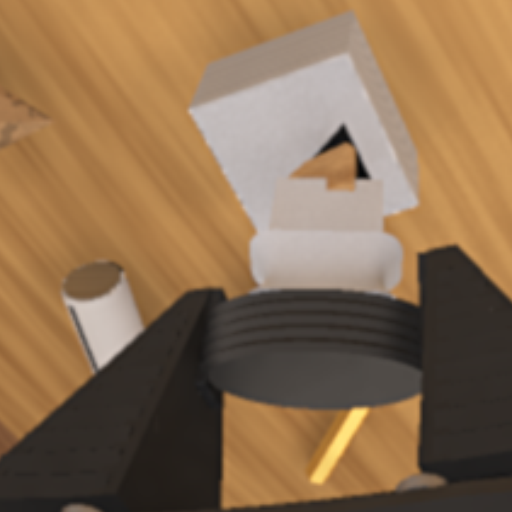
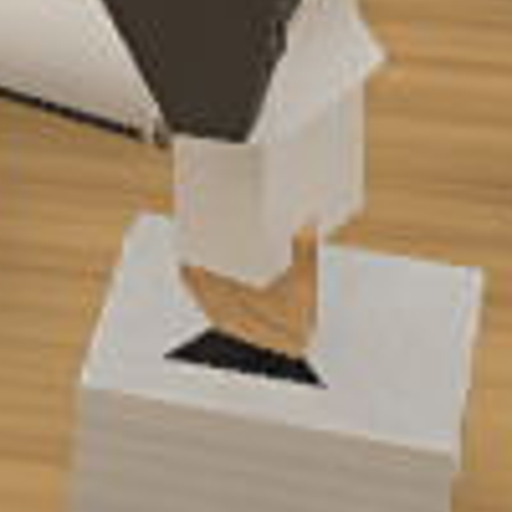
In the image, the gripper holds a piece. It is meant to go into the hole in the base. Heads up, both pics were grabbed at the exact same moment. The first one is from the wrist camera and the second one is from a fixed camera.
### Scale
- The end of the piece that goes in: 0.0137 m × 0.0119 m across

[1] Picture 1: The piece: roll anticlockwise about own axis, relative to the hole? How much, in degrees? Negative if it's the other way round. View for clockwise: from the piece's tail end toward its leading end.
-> -23.1
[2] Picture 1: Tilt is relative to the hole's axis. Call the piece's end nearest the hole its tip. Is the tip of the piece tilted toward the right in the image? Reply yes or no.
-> no
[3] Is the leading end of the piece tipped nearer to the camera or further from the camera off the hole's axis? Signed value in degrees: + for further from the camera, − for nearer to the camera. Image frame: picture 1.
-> -5.0
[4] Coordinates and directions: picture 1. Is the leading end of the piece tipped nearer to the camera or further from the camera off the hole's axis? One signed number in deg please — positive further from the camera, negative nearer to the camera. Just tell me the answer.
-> -5.0
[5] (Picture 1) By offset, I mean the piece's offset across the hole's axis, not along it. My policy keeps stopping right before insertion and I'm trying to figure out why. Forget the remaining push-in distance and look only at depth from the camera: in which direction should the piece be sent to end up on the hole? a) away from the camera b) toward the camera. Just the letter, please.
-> a
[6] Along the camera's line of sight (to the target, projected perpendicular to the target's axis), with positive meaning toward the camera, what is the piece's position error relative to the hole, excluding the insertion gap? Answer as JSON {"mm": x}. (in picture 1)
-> {"mm": 1}
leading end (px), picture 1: (333, 162)
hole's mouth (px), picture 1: (338, 164)
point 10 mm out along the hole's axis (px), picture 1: (334, 197)
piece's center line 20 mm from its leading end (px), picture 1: (327, 242)
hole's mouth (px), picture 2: (249, 347)
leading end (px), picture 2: (270, 332)
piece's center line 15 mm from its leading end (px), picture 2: (270, 180)
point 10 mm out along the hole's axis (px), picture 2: (259, 249)
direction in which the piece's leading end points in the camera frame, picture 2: [0.07, 0.93, 0.36]
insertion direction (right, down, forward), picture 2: [-0.01, 0.92, 0.40]
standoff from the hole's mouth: 0.002 m
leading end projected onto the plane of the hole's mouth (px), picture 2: (269, 350)
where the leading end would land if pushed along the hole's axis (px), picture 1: (333, 156)
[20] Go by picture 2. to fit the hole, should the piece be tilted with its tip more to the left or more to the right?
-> left
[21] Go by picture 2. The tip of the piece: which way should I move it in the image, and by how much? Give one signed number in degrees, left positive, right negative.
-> 5.1°
